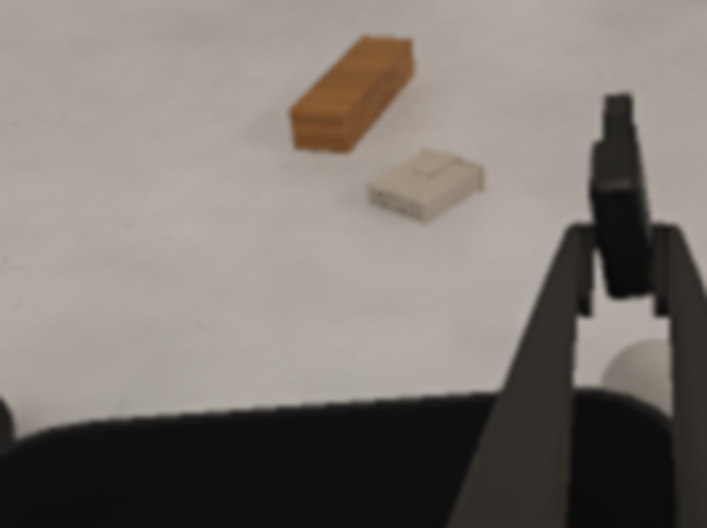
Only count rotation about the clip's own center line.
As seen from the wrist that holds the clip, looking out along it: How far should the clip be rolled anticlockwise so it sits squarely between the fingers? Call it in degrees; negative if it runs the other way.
-9
